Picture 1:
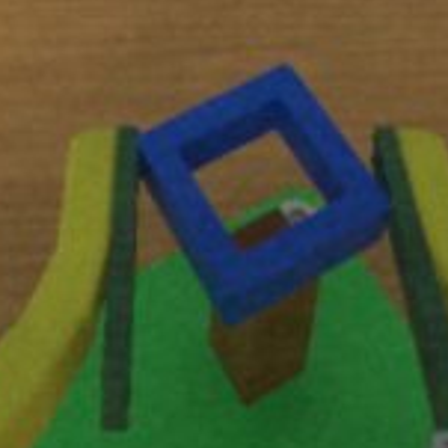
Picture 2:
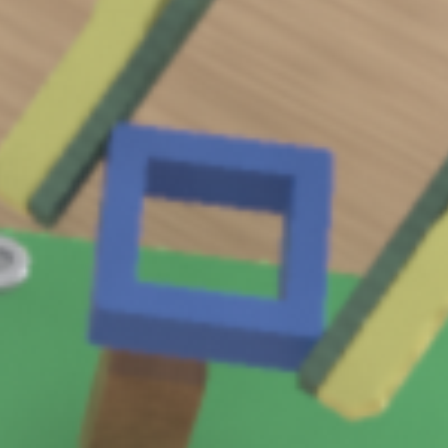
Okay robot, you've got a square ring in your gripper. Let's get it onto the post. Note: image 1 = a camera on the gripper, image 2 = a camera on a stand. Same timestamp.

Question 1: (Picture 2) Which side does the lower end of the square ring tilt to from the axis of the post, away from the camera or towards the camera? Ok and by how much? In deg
0°
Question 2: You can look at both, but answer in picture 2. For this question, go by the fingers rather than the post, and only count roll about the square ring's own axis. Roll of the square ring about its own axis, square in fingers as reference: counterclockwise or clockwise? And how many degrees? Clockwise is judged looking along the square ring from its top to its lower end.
Counterclockwise, 29°
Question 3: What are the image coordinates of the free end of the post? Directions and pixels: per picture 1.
(267,256)
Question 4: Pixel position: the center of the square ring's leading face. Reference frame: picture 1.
(258,203)
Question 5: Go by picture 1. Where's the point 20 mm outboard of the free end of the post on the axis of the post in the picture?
(277,166)
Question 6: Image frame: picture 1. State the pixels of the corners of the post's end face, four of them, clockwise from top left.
(214,241), (278,206), (322,271), (255,310)
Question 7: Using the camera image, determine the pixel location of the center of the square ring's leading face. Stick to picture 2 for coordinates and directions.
(204,266)
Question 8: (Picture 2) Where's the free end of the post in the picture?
(160,338)
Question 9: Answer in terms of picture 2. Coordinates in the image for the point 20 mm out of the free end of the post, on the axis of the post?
(192,227)
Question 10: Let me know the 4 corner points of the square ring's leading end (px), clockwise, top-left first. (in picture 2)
(103,161), (322,189), (309,376), (84,346)
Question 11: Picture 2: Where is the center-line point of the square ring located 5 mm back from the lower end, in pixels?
(213,238)
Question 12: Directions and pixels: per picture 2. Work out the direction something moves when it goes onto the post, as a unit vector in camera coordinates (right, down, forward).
[0.02, 0.49, 0.87]
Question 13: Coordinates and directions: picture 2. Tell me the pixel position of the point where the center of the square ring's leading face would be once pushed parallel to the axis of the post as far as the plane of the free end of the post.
(182,342)
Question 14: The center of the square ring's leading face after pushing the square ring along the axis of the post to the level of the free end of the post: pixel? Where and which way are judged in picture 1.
(252,263)
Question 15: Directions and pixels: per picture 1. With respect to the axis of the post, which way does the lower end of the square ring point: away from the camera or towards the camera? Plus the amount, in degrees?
0°
